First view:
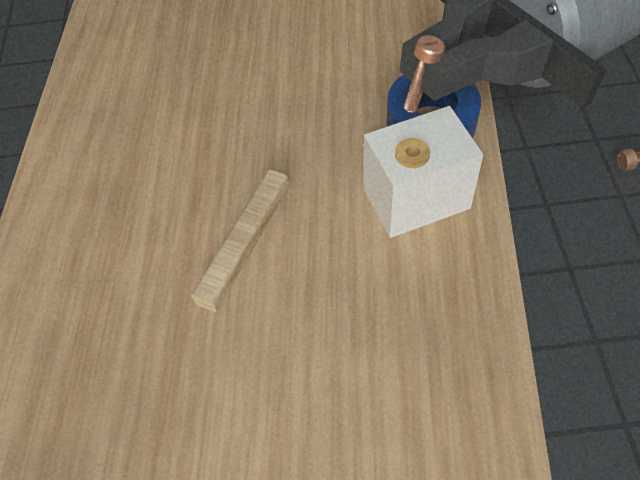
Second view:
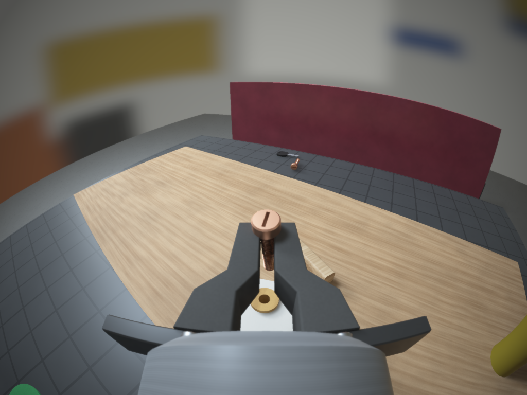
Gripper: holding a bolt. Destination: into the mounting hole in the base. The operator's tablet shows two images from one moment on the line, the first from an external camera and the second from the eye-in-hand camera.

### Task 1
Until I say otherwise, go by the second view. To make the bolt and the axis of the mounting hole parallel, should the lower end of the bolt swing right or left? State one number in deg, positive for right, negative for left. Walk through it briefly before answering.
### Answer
Lower end at (269,266)
30 mm back along its center line: (266,226)
If it were straight, that would be at (270,217)
The difference has a component of 4.2 px left
At about 2.5 px/mm, that's 4.2 / 2.5 = 1.7 mm
Its back end leans asin(1.7 / 30) = 3° that way, so its lower end points right
Answer: -3
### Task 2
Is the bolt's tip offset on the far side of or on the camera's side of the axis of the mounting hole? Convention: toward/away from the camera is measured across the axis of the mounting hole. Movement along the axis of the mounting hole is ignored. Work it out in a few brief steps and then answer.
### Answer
The second view: lower end at (269,266), mounting hole at (264,299)
The first view: lower end at (410,107), mounting hole at (412,151)
Let g be the gap along the axis, d the offset away from the second view's camera, and s the offset to the right in the second view
s ≈ 2.8 mm
In the second view it looks 16.2 mm out along the axis: 0.55 g + 0.83 d - 0.02 s = 16.2
In the first view it looks 18.7 mm out along the axis: 0.64 g - 0.53 d + 0.55 s = 18.7
Solving: g = 27.8 mm, d = 1.2 mm
Answer: far side
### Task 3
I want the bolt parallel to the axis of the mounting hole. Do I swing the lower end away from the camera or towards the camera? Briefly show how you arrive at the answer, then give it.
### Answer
If it were straight, the bolt would be seen about 42° from end-on
It's seen about 31° from end-on
Its back end leans 42 - 31 = 11° towards the camera, so its lower end points away from the camera
Answer: towards
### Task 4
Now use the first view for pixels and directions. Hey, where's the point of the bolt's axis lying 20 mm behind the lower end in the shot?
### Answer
(422,72)
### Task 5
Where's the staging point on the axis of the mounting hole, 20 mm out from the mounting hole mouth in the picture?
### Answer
(415,122)
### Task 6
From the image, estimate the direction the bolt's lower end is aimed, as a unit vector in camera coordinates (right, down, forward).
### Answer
[-0.13, 0.59, 0.80]
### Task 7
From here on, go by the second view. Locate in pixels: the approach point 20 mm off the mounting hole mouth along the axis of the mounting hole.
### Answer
(264,277)
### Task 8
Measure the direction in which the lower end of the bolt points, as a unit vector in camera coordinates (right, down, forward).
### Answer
[0.07, 0.74, 0.67]
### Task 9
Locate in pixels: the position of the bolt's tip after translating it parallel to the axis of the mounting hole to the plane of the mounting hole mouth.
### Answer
(269,297)
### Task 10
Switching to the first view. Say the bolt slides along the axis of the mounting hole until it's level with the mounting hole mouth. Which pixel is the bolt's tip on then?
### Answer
(406,148)
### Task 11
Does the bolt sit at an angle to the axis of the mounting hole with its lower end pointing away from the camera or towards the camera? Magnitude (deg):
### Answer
5° towards
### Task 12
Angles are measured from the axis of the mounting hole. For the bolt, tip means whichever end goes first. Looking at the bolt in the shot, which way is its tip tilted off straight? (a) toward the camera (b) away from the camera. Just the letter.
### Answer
a
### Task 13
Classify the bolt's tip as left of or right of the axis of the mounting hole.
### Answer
left
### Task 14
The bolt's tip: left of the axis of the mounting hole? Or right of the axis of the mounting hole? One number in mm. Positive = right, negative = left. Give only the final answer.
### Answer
-2.8
